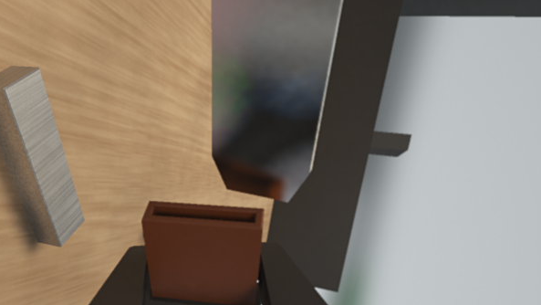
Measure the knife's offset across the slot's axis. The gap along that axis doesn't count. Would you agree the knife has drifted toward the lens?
No

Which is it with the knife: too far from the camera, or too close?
Too far from the camera, 6.1 mm.

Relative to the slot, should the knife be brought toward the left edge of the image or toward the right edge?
It should be brought toward the left edge.

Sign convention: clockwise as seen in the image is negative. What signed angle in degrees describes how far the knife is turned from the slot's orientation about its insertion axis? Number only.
-14

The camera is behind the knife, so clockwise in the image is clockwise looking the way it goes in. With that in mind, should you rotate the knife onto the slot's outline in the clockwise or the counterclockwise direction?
Rotate it in the counterclockwise direction.
